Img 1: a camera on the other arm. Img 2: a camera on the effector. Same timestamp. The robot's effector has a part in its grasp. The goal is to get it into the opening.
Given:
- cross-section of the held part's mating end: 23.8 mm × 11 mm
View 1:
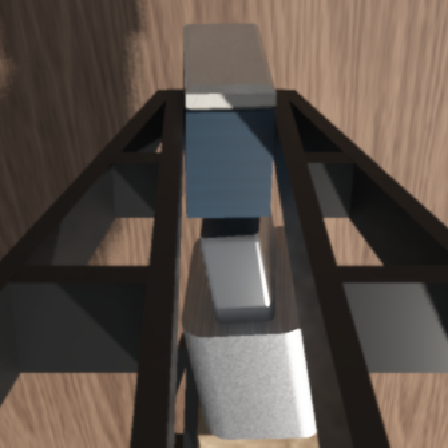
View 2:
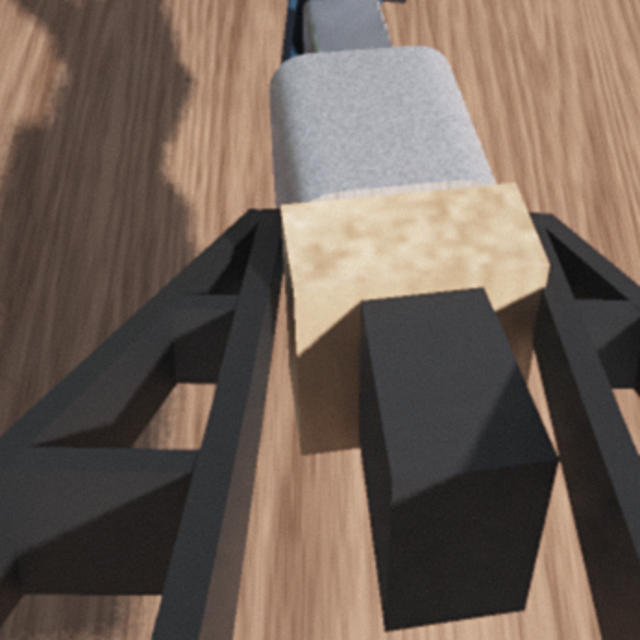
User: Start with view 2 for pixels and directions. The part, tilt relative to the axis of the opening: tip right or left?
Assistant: left
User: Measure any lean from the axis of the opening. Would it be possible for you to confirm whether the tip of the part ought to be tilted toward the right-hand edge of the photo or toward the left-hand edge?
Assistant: It ought to be tilted toward the right-hand edge.
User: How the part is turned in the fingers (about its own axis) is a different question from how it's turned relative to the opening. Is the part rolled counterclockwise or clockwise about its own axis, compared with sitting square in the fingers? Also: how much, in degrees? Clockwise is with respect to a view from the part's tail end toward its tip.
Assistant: 0°
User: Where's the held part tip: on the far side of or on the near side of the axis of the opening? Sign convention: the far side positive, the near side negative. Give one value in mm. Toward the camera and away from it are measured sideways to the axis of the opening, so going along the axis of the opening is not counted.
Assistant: 0
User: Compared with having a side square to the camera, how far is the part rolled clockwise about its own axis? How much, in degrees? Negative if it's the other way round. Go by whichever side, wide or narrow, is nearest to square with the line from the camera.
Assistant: 12
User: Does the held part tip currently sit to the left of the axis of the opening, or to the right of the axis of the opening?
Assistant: right
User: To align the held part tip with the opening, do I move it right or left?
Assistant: left
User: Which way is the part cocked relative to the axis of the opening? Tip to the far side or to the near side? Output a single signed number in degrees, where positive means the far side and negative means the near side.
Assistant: -1
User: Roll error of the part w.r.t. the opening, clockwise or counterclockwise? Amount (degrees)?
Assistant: counterclockwise, 8°
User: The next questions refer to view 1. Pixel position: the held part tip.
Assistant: (232, 197)
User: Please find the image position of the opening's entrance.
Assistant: (223, 174)
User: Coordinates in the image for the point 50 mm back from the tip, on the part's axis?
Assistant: (268, 387)
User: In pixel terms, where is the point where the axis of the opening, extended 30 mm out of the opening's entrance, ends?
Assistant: (221, 301)
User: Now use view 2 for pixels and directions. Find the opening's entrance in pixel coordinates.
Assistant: (328, 42)
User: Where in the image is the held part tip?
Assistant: (339, 62)
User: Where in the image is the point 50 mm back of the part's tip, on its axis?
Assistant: (401, 302)
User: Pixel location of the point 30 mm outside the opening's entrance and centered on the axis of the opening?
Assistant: (321, 161)
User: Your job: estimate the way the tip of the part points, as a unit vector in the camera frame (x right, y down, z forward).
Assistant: [-0.17, -0.65, 0.74]
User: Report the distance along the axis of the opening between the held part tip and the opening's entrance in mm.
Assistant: 5 mm
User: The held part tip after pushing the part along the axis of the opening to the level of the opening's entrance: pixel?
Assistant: (340, 44)
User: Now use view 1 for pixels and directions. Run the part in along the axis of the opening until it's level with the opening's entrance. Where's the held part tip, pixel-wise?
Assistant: (233, 173)
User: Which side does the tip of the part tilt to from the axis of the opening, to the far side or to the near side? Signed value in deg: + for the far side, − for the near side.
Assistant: -1
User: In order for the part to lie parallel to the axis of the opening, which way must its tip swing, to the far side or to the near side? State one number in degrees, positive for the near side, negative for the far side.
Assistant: -1
